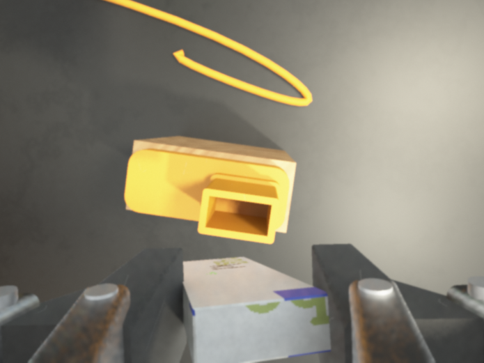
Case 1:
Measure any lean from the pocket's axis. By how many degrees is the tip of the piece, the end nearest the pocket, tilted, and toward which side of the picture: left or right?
10° to the left

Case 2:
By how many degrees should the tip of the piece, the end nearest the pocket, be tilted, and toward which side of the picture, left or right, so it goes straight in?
10° to the right

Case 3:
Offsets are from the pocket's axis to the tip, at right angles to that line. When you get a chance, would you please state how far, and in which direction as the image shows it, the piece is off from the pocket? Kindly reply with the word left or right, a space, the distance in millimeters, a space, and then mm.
left 3.3 mm

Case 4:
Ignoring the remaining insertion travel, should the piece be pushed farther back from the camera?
No.

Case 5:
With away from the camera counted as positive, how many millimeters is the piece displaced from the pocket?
10.3 mm

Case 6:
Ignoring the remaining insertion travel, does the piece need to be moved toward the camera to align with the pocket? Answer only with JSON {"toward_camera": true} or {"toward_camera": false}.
{"toward_camera": true}

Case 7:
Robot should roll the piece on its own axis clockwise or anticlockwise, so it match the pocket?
clockwise

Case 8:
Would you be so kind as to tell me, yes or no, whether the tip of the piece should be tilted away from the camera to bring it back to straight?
No

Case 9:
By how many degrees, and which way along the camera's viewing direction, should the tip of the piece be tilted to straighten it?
18° toward the camera

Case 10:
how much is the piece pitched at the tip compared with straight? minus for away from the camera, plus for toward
-18°
